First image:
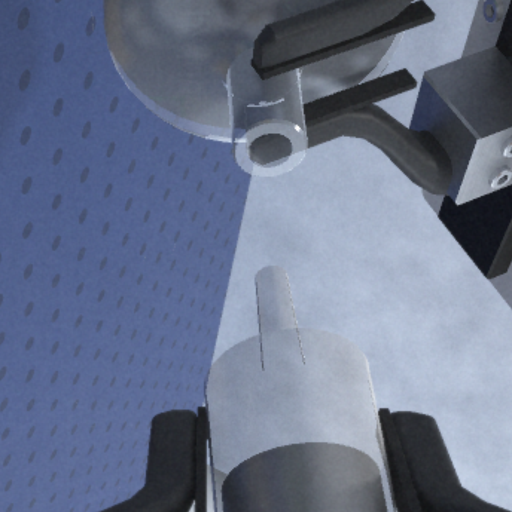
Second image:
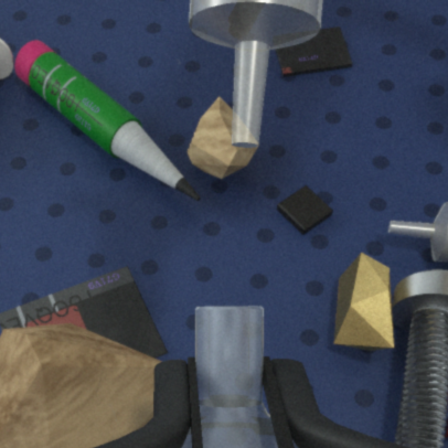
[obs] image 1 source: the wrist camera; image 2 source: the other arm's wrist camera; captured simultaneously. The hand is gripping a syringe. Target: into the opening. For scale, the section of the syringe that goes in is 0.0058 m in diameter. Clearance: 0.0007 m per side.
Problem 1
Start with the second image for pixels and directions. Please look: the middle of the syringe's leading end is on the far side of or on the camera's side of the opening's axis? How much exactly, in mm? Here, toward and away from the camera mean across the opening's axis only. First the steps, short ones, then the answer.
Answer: The second image: tip at (244, 145), opening at (229, 306)
The first image: tip at (271, 276), opening at (270, 150)
Let g be the gap along the axis, d the offset away from the second image's camera, and s the offset to the right in the second image
s ≈ 2.6 mm
In the second image it looks 27.5 mm out along the axis: 1.0 g + 0.01 d = 27.5
In the first image it looks -1.7 mm across the axis (right is positive): -0.97 d + 0.26 s = -1.7
Solving: g = 27.5 mm, d = 2.4 mm
=> 2.4 mm to the far side
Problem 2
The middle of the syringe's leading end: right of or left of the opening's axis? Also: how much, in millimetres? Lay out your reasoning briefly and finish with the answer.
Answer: Tip at (244, 145), opening at (229, 306)
Gap along the axis ≈ 27.5 mm
Pushed straight in, it lands at (243, 306)
Its miss has a component of 14.8 px right
Scale that way ≈ 5.71 px/mm
Offset = 14.8 / 5.71 = 2.6 mm
=> 2.6 mm right
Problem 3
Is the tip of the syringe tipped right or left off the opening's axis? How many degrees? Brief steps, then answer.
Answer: Tip at (244, 145)
20 mm back along its center line: (254, 20)
If it were straight, that would be at (245, 21)
The difference has a component of 8.7 px right
At about 6.01 px/mm, that's 8.7 / 6.01 = 1.4 mm
Its rear end leans asin(1.4 / 20) = 4° that way, so its tip points left
=> 4° left
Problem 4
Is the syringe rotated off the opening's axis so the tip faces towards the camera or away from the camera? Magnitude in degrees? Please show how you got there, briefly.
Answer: Tip at (244, 145)
20 mm back along its center line: (254, 20)
If it were straight, that would be at (245, 21)
The difference has a component of 0.7 px towards the camera
At about 2.29 px/mm, that's 0.7 / 2.29 = 0.3 mm
Its rear end leans asin(0.3 / 20) = 1° that way, so its tip points away from the camera
=> 1° away
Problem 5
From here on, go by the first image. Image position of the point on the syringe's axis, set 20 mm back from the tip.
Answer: (286, 389)
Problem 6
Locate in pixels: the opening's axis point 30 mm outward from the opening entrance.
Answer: (285, 302)
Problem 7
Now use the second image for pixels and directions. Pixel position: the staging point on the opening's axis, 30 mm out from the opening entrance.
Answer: (229, 127)
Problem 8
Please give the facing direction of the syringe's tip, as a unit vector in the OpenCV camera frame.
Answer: [-0.06, 0.99, 0.16]
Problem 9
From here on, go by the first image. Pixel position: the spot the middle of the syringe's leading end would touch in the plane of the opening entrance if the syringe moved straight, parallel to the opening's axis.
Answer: (257, 137)
